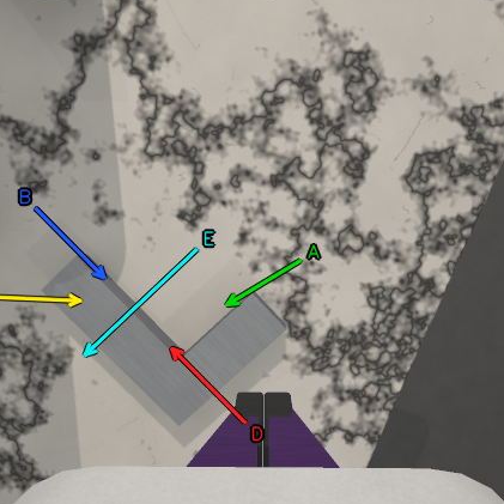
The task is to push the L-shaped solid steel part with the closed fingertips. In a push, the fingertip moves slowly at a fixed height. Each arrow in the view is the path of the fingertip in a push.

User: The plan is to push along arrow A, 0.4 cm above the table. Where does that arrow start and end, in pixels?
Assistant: From (300, 260) to (227, 304)

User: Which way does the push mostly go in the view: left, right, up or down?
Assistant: left

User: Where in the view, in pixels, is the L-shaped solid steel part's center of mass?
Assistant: (167, 340)

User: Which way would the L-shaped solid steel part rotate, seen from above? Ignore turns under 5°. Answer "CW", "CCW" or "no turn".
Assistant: no turn
